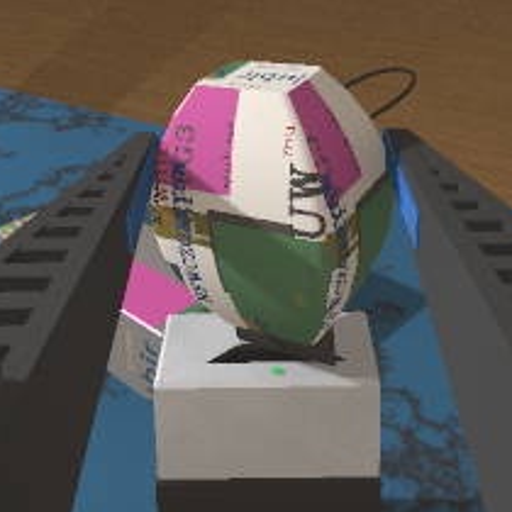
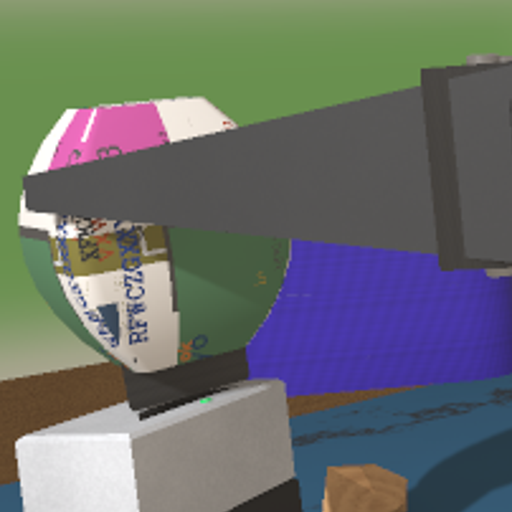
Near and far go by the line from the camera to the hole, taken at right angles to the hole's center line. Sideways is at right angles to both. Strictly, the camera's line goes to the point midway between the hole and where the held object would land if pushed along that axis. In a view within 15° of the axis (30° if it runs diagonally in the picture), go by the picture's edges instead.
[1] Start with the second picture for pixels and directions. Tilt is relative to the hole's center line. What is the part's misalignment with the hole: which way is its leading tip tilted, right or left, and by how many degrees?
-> Right, 3 degrees
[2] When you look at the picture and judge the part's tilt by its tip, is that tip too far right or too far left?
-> The tip is too far right.
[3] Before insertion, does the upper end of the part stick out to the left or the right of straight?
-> left
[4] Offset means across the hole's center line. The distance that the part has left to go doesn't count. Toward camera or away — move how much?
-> 2.2 mm toward the camera.
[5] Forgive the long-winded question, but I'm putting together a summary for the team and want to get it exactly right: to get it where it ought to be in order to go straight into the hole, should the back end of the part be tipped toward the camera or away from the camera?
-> Away
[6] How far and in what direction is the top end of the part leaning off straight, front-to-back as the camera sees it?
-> 4° toward the camera
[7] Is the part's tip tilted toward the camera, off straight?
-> No.
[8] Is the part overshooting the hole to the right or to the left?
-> right
